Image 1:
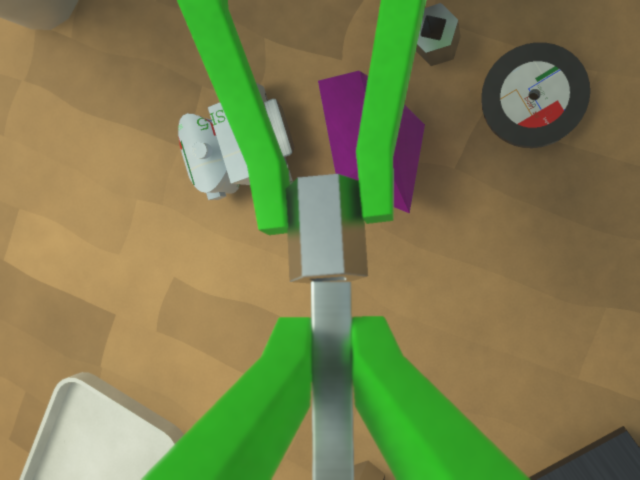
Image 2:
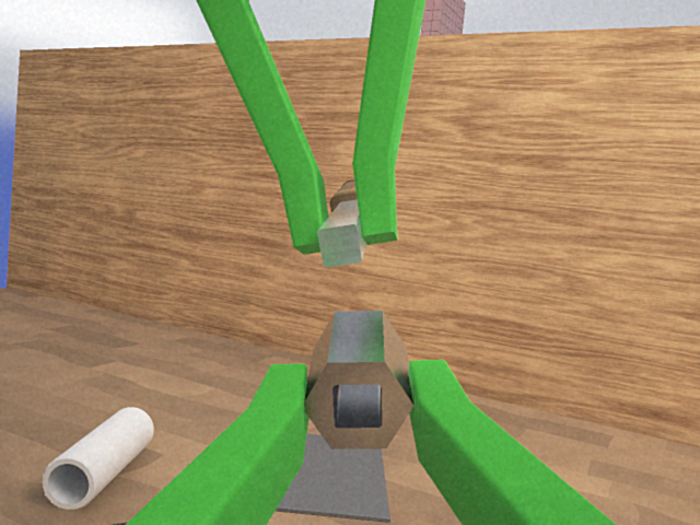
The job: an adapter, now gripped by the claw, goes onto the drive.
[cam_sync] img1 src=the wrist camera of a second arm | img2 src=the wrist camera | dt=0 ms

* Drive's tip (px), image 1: [331, 282]
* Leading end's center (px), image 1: [328, 279]
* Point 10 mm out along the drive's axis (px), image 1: [330, 241]
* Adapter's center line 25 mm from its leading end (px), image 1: [323, 195]
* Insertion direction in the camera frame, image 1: [0.01, 1.00, -0.10]
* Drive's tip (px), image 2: [339, 246]
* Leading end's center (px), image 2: [359, 348]
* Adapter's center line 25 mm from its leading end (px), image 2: [357, 399]
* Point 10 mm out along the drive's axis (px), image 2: [334, 254]
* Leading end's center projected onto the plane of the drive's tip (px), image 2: [360, 346]
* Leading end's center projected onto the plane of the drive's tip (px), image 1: [328, 284]
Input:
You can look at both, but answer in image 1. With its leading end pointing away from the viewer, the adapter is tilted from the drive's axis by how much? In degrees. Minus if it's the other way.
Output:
-4.8
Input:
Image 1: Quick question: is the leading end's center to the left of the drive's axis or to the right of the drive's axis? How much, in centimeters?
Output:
Left, 0.1 cm
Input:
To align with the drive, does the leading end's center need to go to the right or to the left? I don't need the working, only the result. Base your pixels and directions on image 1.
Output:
Right
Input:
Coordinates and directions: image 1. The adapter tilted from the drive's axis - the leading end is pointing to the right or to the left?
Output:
Right
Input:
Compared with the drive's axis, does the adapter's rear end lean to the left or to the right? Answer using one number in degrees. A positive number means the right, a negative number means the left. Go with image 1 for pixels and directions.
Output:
-2.4
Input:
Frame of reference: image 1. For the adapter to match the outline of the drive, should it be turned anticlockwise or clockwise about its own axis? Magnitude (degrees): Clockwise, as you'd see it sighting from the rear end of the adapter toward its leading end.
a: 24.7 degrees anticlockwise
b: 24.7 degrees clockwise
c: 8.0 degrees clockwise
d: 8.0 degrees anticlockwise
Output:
d
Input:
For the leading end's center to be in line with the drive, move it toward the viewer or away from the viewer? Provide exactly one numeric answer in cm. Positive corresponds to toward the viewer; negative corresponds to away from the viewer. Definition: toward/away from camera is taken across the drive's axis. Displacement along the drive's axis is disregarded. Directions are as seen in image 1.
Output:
2.6
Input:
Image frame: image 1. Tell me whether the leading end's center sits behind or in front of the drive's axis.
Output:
Behind
